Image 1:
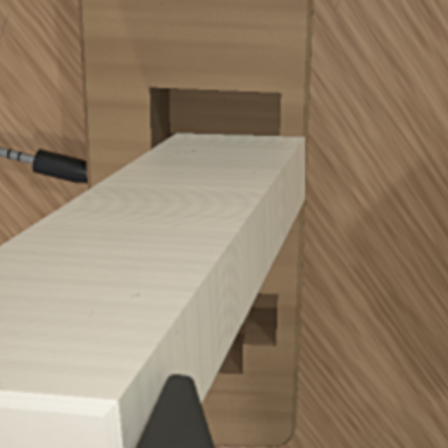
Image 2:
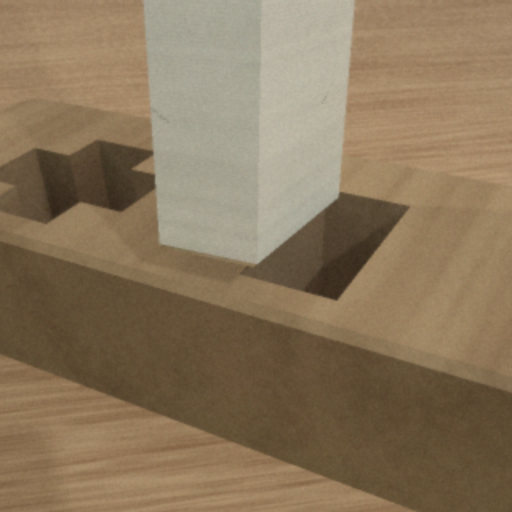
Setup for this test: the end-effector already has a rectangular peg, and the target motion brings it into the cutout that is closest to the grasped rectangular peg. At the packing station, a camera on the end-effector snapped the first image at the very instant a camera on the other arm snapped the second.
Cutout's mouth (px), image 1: [215, 122]
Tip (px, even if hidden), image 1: [241, 165]
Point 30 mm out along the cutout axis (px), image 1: [198, 142]
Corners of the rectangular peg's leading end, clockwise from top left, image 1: [182, 136], [301, 140], [301, 193], [185, 189]
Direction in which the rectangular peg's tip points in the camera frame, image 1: [0.14, -0.31, 0.94]
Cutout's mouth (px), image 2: [330, 237]
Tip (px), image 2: [256, 224]
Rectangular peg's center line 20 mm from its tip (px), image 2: [258, 111]
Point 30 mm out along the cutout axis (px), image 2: [339, 72]
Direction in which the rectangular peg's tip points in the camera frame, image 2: [-0.01, 0.83, 0.55]
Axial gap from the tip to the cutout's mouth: 4 mm
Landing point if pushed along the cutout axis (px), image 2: [257, 244]
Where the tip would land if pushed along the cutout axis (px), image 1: [243, 162]
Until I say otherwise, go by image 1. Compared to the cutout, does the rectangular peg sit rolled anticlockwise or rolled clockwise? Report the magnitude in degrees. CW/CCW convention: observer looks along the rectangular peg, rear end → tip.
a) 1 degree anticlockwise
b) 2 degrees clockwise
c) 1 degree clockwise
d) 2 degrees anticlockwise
d
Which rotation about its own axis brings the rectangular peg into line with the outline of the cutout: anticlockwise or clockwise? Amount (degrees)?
2 degrees clockwise
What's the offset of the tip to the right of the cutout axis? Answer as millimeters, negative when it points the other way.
+8
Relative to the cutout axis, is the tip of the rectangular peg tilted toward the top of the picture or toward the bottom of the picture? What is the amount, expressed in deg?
1 degree up
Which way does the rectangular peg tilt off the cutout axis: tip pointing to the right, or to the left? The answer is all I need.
Right
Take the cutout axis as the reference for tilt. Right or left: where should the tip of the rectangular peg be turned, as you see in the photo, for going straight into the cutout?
left
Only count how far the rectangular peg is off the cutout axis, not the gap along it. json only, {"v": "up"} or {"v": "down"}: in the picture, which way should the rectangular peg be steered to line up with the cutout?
{"v": "up"}
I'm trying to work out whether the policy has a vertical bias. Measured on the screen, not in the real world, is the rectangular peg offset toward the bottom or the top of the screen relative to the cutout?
Bottom
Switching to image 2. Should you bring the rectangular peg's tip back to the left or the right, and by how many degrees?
The right, 2°
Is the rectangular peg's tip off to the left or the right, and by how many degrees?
The left, 2°
